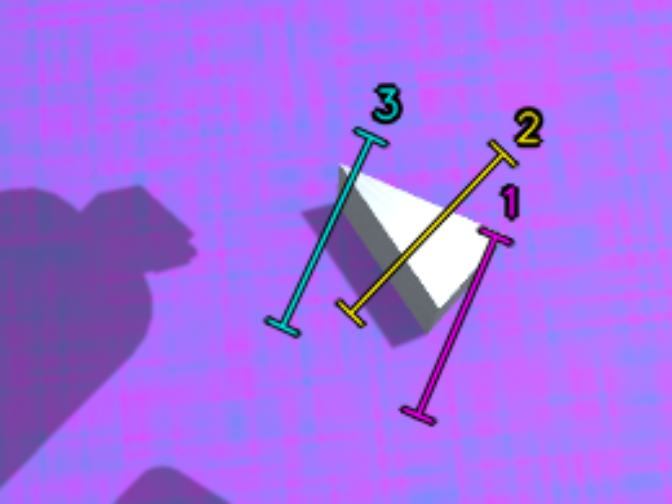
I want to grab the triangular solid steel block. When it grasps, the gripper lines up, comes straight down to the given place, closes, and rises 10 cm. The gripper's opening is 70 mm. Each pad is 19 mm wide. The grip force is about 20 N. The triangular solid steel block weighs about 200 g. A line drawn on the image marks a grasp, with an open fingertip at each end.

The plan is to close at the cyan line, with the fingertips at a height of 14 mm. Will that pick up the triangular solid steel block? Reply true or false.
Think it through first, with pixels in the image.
Open fingertips: [282, 326] and [371, 137]
Way in: clear.
The fingers overlap it by 17 mm from their tips.
Width at the pads: 8 mm
Once gripped, the pads press on it about 15° from head-on.
Weight: about 200 g
Center of mass: [421, 252], 28 mm horizontally from the middle of where it's gripped
The pads can hold that.
Answer: true
